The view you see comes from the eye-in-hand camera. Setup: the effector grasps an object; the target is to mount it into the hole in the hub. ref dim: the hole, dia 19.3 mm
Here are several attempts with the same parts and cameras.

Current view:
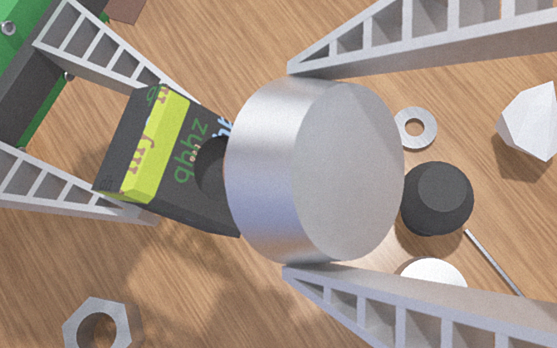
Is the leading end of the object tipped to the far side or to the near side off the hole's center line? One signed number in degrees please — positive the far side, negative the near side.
0
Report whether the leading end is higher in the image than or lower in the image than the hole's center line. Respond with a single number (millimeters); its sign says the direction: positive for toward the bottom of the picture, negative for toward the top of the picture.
0.0
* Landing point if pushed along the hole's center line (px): (222, 168)
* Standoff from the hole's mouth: 11.0 mm

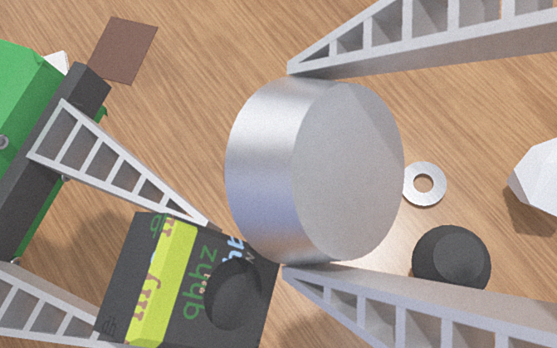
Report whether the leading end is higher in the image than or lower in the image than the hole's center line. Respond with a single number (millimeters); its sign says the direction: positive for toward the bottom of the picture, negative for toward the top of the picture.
-33.8
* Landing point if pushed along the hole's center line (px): (243, 169)
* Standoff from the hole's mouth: 1.4 mm

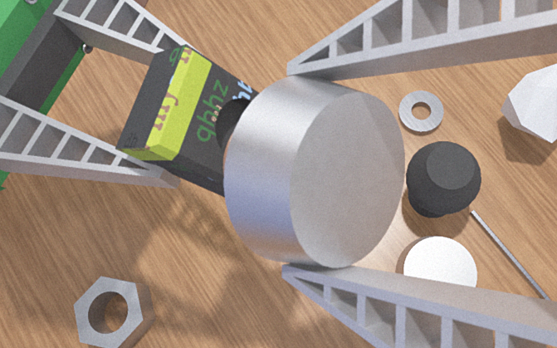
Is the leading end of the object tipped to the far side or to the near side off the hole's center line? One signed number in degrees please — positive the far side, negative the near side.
+1
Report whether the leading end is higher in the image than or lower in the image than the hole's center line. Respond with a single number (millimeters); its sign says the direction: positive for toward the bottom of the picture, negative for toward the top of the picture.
+8.0
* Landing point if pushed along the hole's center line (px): (225, 158)
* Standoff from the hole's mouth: 10.0 mm

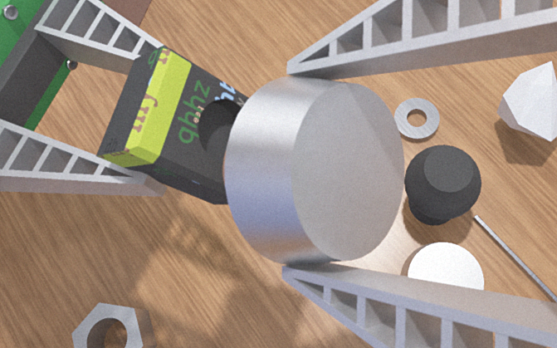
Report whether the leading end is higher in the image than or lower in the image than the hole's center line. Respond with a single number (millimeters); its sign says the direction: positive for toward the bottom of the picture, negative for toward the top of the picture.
+11.3
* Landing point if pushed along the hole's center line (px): (226, 170)
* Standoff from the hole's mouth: 9.4 mm

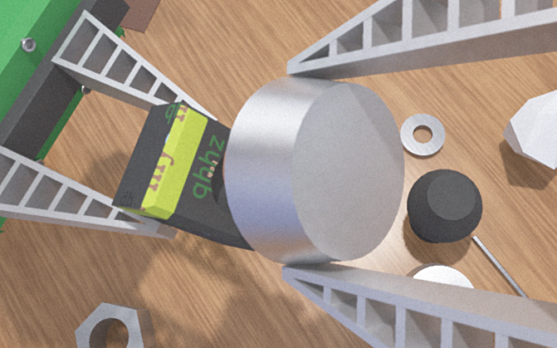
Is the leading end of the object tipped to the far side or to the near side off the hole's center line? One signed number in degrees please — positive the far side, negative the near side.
-1
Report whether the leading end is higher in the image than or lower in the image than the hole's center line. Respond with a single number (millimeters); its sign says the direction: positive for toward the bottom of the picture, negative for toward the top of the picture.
-4.2
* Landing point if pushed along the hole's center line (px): (224, 168)
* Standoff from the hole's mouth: 10.0 mm
